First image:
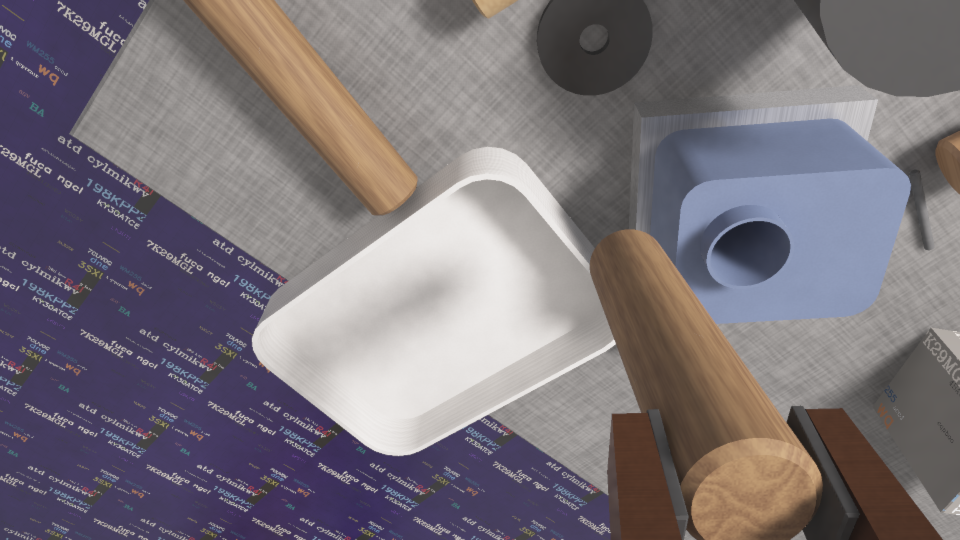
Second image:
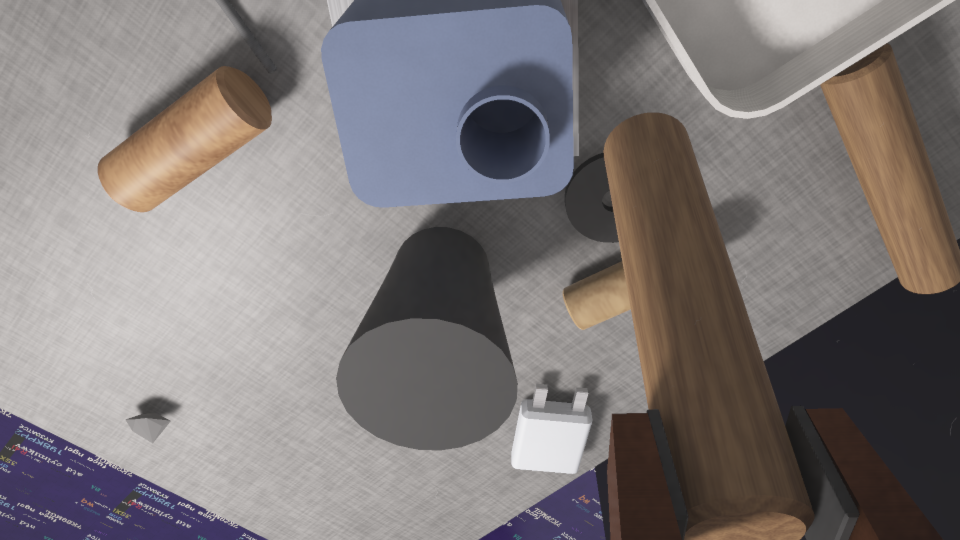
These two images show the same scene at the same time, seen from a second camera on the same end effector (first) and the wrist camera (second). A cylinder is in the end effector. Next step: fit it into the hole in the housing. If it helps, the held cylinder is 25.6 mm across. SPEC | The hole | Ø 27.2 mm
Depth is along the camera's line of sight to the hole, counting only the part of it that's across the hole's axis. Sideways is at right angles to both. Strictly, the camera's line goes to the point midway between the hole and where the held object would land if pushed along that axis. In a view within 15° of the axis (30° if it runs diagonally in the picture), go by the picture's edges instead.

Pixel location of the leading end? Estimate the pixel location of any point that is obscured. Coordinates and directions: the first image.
(625, 262)
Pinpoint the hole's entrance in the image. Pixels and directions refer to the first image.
(750, 254)
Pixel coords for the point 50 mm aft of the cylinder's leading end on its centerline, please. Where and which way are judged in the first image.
(659, 327)
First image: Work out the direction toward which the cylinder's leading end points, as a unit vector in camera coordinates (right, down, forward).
[0.02, -0.37, 0.93]
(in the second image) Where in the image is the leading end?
(644, 144)
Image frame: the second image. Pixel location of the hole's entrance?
(502, 141)
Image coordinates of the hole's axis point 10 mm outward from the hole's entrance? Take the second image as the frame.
(502, 154)
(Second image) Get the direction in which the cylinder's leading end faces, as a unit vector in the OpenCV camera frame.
[0.02, -0.73, 0.68]
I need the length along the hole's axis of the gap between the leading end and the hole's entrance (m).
0.0044 m
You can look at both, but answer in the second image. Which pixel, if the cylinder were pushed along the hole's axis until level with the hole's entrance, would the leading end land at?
(642, 138)
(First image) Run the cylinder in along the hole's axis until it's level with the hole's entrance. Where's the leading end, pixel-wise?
(623, 255)
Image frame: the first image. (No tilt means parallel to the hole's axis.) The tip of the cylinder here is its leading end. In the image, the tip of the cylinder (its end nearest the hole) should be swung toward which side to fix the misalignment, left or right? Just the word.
right
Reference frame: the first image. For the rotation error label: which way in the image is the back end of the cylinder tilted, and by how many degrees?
Right, 6°
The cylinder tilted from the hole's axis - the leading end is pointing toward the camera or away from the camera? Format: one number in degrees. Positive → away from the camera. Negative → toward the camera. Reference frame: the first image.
11
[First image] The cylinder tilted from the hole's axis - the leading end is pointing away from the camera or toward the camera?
Away
